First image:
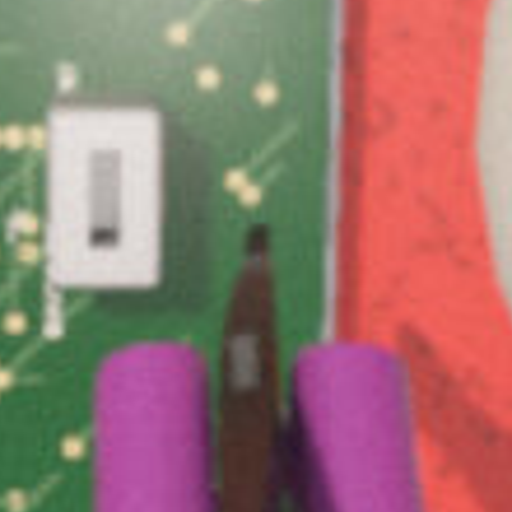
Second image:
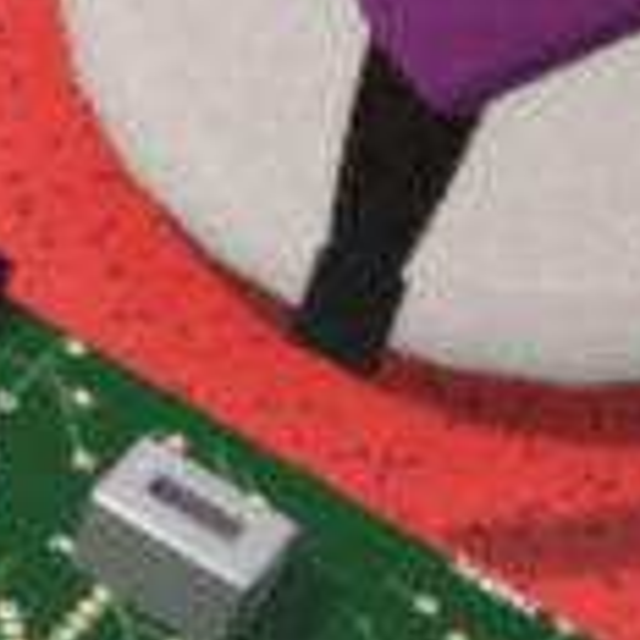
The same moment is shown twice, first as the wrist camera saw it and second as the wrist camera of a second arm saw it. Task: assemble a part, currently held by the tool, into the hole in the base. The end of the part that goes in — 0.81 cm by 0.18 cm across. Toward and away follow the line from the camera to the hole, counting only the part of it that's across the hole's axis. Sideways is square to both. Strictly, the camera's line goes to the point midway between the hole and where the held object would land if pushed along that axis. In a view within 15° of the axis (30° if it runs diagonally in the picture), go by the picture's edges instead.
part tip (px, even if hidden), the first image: (261, 270)
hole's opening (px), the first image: (104, 199)
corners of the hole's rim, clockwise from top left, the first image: (87, 148), (121, 148), (120, 250), (87, 250)
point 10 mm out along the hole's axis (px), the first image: (107, 224)
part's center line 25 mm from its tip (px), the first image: (257, 349)
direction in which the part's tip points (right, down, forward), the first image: [0.11, -0.22, 0.97]
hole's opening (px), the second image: (196, 508)
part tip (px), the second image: (333, 355)
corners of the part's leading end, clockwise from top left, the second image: (297, 330), (377, 368), (369, 381), (289, 343)
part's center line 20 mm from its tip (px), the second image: (385, 202)
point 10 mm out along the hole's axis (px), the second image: (224, 432)
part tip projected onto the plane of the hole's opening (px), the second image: (295, 448)
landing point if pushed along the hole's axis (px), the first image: (247, 236)
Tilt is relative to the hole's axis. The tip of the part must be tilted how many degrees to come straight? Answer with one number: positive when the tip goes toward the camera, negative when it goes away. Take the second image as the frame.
+6°
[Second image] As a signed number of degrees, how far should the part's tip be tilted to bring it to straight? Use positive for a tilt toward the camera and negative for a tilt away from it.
+6°
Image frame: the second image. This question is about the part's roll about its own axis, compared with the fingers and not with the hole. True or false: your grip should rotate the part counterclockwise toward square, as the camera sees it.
False
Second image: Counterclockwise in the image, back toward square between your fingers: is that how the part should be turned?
No
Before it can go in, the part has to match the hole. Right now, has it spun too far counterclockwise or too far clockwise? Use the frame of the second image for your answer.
counterclockwise
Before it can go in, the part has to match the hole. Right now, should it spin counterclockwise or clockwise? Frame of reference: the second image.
clockwise
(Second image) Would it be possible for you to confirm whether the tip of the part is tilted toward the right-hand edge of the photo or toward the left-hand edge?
It is tilted toward the right-hand edge.
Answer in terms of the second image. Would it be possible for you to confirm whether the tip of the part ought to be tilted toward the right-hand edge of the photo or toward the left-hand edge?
It ought to be tilted toward the left-hand edge.
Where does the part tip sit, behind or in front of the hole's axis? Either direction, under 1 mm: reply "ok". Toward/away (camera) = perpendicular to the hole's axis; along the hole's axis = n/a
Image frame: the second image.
behind
